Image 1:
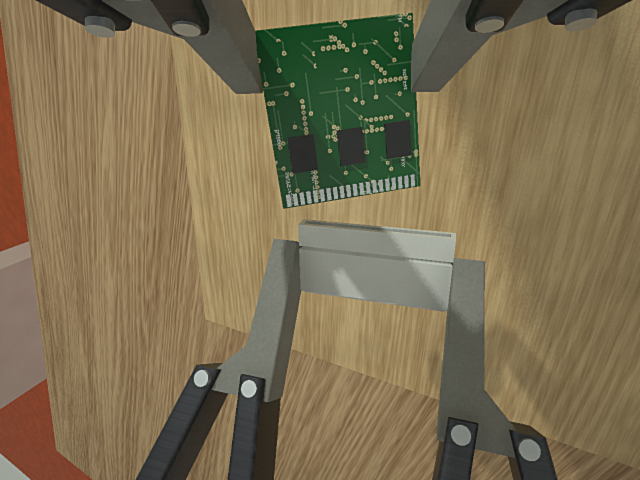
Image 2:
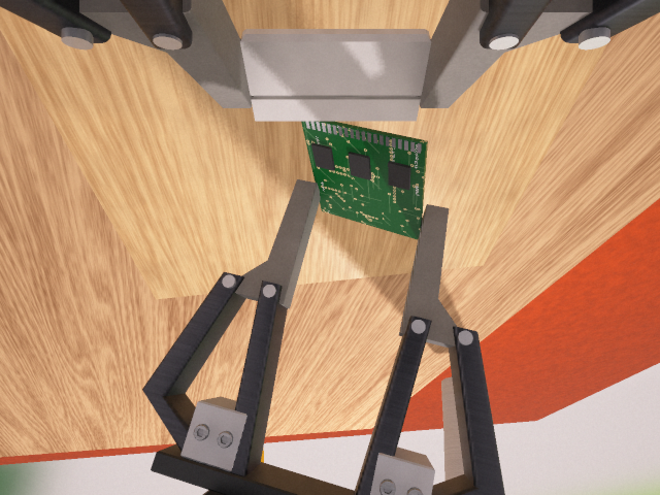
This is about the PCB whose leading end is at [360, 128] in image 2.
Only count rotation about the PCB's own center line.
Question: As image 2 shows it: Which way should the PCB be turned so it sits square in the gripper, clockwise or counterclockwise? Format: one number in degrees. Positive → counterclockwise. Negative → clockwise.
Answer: +11

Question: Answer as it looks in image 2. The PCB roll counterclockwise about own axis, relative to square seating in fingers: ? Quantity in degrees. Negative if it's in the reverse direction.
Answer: -11

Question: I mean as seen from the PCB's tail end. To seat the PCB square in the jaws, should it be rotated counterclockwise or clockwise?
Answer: clockwise

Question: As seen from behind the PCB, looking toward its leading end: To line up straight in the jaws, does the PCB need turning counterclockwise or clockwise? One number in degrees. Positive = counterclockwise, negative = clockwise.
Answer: -11
